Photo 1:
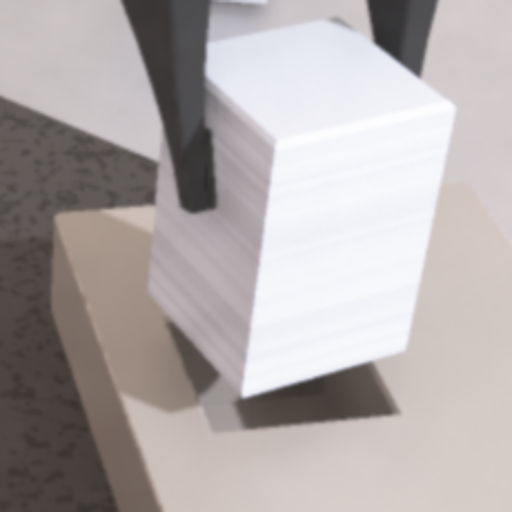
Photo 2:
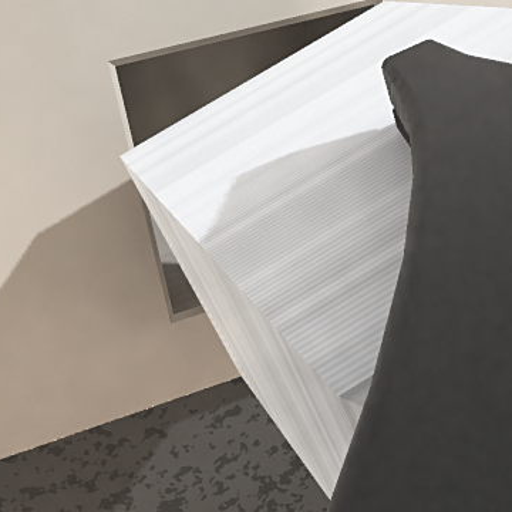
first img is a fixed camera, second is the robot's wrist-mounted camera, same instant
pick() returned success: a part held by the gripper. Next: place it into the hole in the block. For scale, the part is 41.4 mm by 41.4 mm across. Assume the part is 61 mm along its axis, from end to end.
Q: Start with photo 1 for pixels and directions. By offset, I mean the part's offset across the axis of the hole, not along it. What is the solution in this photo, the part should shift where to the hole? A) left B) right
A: B
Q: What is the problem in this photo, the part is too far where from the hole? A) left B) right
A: A
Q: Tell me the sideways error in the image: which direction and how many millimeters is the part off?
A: Left, 2.3 mm
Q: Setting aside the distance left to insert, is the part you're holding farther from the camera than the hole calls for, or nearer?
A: Nearer
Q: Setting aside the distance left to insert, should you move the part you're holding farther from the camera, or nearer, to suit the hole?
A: Farther
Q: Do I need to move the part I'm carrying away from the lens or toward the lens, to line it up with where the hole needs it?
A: I need to move it away from the lens.
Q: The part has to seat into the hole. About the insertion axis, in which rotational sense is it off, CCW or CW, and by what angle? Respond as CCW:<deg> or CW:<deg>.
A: CCW:15
